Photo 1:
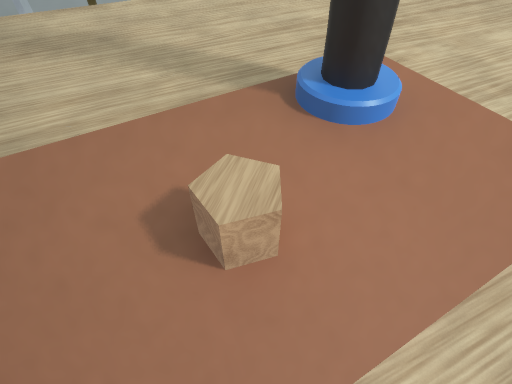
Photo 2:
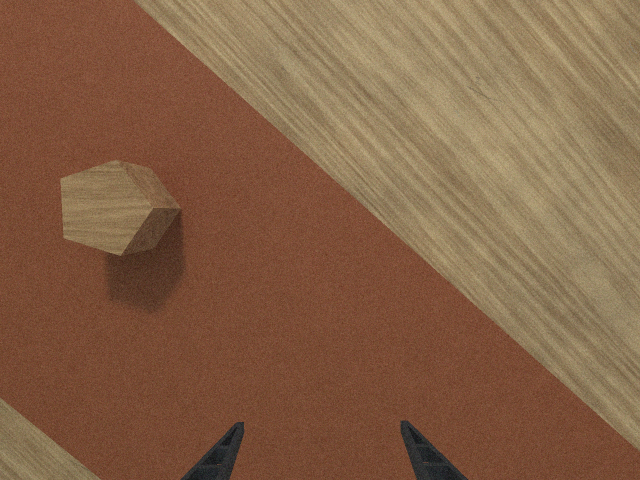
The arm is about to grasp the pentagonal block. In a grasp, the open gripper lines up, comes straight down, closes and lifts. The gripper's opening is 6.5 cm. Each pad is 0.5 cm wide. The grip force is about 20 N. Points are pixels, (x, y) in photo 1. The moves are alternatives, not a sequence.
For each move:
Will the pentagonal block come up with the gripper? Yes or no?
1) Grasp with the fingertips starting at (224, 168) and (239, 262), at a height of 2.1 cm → Yes
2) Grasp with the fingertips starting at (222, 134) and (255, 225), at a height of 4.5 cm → No
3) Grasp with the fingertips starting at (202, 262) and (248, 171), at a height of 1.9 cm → Yes
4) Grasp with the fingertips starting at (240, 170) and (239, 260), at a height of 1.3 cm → Yes
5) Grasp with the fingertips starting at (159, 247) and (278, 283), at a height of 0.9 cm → No
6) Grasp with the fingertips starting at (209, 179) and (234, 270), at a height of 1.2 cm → Yes
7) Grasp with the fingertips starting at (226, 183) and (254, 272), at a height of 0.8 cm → Yes
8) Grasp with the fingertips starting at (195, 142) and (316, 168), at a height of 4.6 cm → No
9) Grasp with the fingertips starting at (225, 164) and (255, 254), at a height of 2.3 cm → Yes
